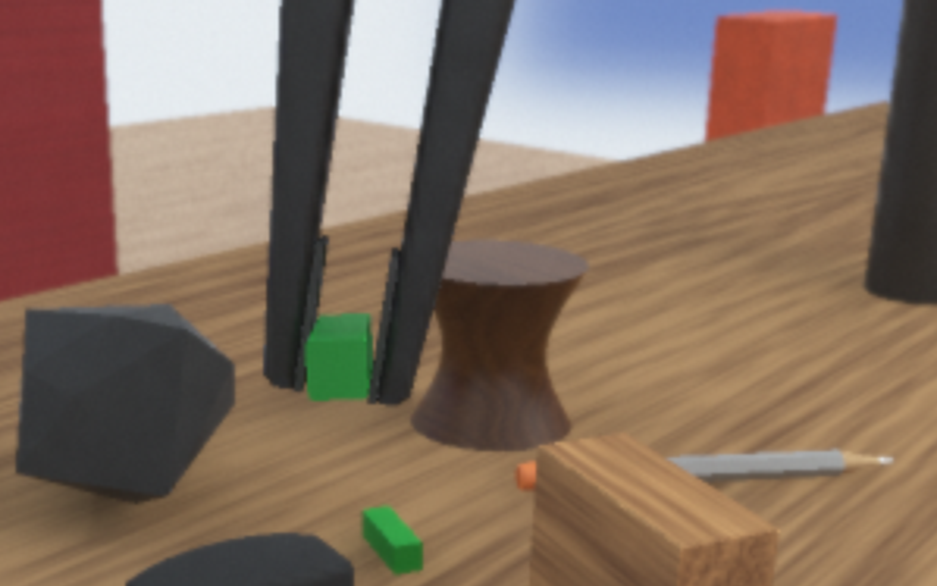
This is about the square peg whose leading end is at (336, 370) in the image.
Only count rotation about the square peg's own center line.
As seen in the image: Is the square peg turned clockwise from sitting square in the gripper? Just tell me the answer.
No
